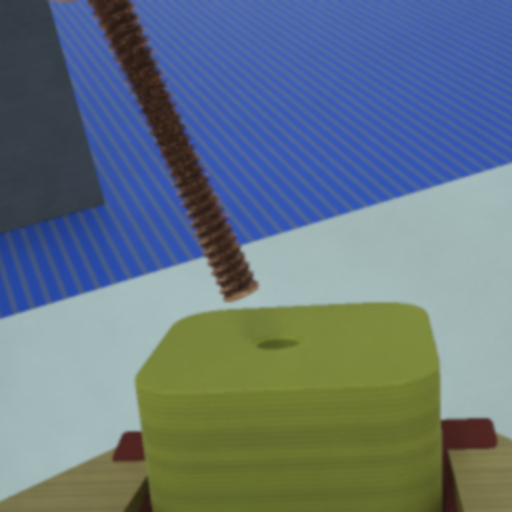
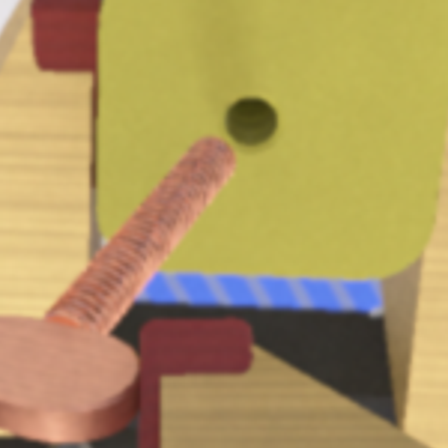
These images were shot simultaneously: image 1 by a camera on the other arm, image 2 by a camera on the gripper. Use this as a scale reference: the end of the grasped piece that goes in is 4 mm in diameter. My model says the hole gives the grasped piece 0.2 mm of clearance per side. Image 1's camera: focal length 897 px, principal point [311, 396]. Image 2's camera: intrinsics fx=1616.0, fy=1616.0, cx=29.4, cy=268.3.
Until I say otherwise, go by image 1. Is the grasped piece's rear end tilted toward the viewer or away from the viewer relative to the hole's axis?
Away
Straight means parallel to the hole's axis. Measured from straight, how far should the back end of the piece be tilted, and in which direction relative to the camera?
2°, toward the camera
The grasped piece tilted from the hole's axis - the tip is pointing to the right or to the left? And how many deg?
Right, 19°
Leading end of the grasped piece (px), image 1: [242, 294]
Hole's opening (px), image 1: [277, 341]
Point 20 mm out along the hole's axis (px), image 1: [260, 135]
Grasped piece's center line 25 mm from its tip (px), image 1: [128, 41]
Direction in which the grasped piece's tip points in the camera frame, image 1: [0.38, 0.87, 0.32]
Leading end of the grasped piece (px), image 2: [213, 157]
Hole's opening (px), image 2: [251, 123]
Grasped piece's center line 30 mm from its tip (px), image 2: [63, 339]
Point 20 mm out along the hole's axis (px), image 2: [258, 235]
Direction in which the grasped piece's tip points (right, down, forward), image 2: [0.41, -0.44, 0.80]
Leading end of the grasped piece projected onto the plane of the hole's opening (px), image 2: [213, 131]
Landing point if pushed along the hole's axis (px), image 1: [246, 345]
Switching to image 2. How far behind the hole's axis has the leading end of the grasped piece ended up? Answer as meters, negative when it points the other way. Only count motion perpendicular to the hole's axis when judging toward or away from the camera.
0.0006
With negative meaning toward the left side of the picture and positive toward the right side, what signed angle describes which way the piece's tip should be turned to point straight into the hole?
-19°
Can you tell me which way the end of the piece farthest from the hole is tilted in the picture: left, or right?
Left
